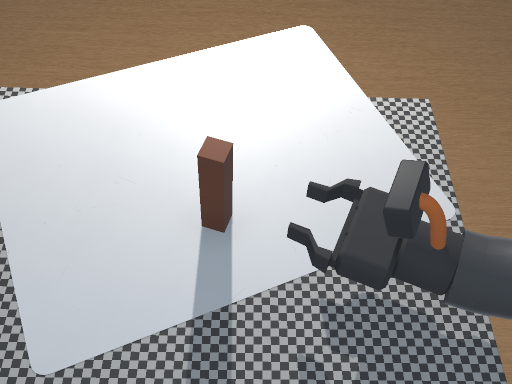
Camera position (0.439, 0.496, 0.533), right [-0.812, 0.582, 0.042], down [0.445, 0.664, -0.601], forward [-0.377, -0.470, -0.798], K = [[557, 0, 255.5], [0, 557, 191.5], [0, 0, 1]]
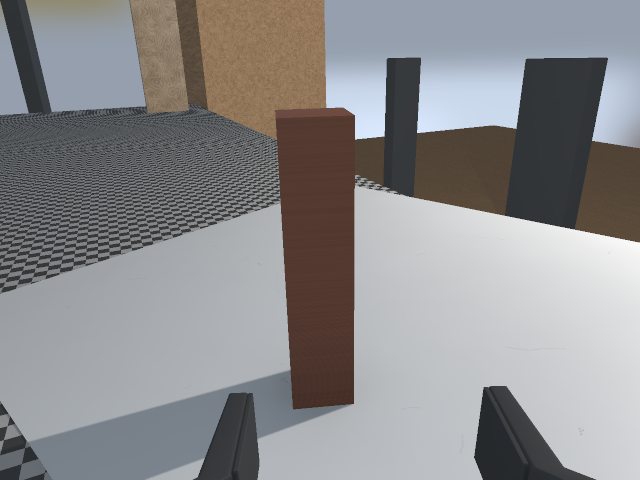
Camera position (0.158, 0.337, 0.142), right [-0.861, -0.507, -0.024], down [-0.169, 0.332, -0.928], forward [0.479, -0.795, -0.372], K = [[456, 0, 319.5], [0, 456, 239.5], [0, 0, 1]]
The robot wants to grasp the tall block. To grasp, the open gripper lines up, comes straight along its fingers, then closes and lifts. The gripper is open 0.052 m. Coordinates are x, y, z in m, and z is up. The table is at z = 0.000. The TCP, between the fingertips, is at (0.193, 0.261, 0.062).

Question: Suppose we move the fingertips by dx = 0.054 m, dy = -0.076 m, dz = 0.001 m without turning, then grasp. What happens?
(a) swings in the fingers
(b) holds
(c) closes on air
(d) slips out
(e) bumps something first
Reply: b

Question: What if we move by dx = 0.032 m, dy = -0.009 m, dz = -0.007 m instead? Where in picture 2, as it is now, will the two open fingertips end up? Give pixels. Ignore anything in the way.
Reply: (190, 387) and (369, 382)

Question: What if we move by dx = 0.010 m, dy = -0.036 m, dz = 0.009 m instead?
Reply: (303, 315) and (476, 310)
